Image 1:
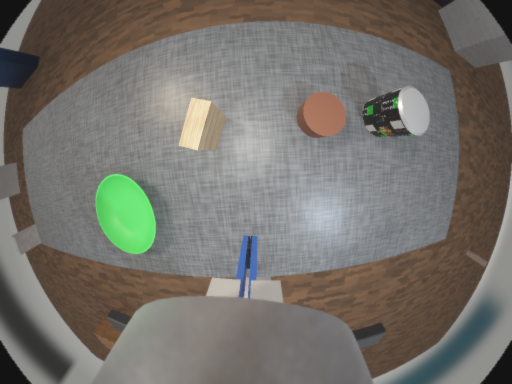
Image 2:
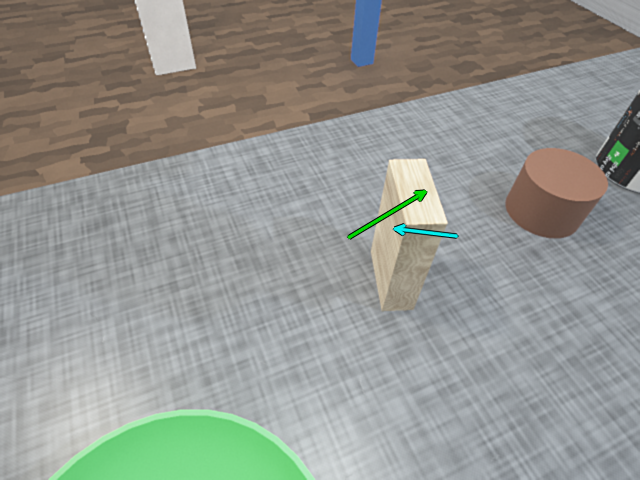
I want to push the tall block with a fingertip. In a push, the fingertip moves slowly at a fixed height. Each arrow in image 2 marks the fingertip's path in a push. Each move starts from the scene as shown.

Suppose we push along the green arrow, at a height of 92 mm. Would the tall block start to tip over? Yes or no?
Yes

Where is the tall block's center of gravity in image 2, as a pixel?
(402, 239)

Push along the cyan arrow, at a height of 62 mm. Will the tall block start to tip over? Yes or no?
Yes
